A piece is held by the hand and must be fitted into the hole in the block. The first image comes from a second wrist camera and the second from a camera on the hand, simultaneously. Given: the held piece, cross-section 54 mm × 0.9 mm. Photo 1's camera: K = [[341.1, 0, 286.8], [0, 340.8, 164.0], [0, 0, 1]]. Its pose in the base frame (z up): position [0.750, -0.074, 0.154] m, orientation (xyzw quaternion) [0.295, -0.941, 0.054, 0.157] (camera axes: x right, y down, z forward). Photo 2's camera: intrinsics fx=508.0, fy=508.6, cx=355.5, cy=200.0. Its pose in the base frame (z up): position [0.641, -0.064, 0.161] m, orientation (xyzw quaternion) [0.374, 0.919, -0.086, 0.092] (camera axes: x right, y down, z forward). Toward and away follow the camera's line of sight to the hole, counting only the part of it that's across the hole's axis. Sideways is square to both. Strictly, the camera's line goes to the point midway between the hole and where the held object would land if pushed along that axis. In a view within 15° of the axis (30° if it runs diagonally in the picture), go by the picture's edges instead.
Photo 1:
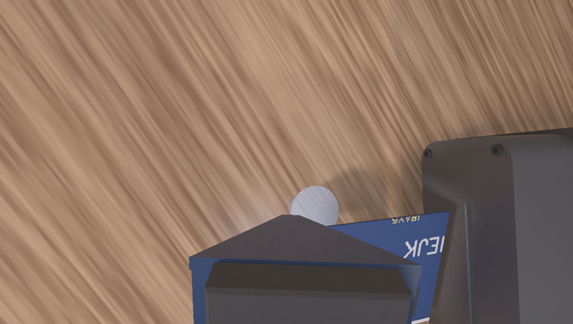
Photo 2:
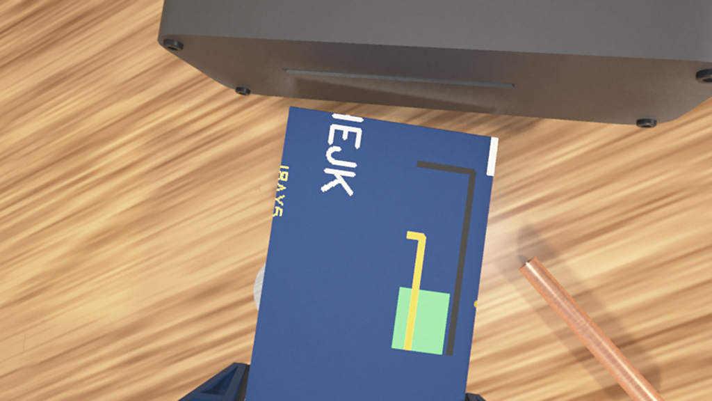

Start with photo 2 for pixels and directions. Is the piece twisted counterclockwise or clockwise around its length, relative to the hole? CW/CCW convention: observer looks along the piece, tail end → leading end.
Clockwise
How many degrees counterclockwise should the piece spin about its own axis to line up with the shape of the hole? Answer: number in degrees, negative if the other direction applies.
+17
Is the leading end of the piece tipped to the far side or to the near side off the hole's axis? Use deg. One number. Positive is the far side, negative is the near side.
0
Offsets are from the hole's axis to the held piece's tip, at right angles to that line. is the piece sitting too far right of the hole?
yes
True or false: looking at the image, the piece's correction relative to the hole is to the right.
False
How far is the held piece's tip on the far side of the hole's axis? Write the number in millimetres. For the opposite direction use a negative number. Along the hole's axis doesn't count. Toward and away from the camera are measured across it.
+8.7
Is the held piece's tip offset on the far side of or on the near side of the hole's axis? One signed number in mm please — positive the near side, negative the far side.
-8.7
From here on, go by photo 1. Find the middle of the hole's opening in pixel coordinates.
(470, 270)
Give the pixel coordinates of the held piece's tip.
(438, 268)
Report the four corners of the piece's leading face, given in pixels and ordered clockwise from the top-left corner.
(447, 213), (449, 214), (429, 317), (428, 316)
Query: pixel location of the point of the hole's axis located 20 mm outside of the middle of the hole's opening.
(432, 277)
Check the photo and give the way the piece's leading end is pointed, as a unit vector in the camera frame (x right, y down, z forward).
[0.94, -0.05, 0.33]
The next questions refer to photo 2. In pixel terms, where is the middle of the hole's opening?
(392, 77)
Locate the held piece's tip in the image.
(394, 122)
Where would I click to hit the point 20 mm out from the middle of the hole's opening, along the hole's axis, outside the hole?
(380, 159)
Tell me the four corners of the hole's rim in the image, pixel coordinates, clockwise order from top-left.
(284, 69), (511, 84), (510, 87), (287, 72)
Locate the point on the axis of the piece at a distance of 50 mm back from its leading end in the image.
(367, 318)
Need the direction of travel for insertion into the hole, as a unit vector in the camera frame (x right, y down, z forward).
[0.14, -0.99, 0.06]
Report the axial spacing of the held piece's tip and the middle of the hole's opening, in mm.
8.7 mm
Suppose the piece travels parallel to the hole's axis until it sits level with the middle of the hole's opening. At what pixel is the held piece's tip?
(399, 89)
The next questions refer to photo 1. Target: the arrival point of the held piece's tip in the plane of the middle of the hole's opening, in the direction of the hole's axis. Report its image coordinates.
(453, 265)
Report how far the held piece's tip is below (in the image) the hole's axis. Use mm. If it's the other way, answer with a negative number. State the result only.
-3.3
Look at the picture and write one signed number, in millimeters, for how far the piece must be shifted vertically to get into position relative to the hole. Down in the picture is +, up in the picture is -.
+3.3 mm
